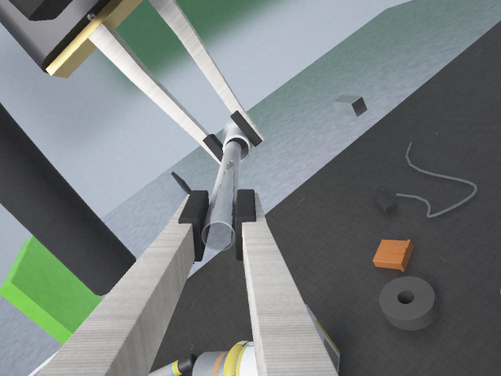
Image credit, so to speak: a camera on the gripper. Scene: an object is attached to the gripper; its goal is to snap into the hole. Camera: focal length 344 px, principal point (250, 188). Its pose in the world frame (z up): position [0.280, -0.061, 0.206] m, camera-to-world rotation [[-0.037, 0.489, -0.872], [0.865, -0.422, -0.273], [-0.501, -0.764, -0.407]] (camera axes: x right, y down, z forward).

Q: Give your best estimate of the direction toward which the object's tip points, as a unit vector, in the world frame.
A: [-0.98, -0.13, -0.13]
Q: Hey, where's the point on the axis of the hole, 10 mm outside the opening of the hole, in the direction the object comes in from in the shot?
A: (236, 152)
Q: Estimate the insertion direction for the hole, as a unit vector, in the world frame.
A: [-0.98, -0.13, -0.13]
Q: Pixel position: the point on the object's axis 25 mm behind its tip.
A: (231, 159)
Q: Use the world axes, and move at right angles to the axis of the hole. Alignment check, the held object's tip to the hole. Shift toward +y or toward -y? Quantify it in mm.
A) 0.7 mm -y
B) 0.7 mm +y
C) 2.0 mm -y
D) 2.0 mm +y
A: D
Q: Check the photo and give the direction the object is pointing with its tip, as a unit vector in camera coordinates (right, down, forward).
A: [-0.01, -0.32, 0.95]
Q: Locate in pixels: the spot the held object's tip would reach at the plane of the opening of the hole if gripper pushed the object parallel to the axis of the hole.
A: (233, 149)
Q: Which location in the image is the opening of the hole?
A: (236, 149)
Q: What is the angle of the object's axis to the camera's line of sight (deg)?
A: 13
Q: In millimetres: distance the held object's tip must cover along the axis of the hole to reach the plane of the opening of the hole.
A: Unclear when looking along the axis: probably 0 to 11 mm. A side view would settle it.
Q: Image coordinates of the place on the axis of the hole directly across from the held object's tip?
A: (236, 149)
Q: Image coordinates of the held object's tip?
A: (233, 149)
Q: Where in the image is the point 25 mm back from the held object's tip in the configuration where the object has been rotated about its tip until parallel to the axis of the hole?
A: (231, 159)
